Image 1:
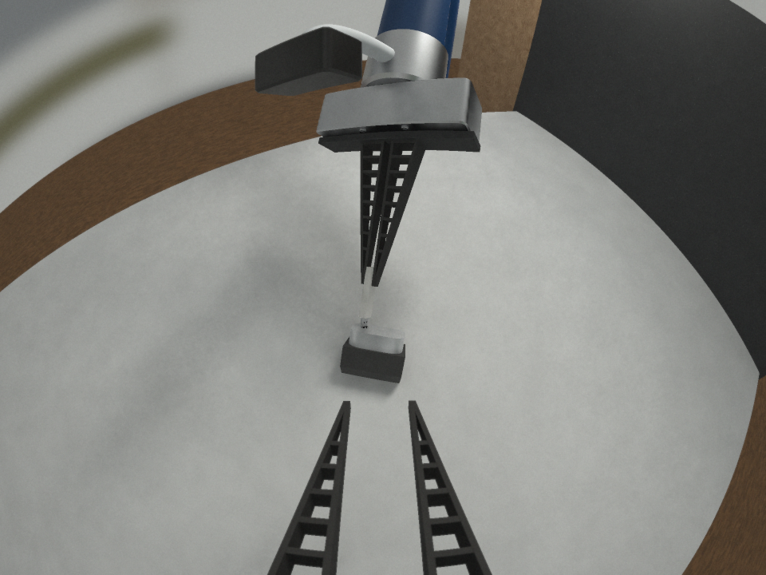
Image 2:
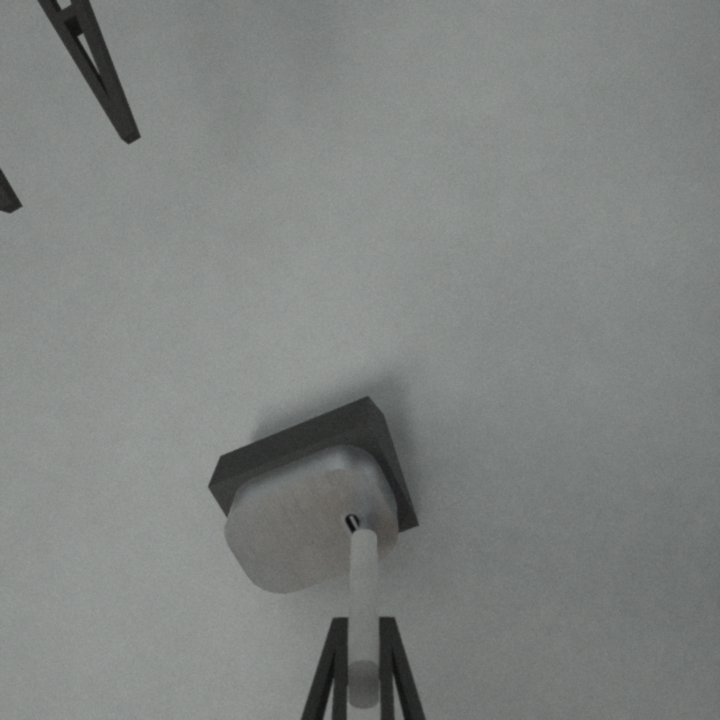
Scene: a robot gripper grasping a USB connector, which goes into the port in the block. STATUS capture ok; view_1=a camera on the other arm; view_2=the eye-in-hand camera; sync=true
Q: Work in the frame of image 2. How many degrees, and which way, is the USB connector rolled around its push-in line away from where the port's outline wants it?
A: 24° clockwise.

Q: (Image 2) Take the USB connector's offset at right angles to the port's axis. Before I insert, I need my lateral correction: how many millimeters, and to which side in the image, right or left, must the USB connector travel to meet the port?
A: 1.9 mm, left

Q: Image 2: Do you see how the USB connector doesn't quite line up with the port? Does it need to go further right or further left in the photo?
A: It needs to go further left.
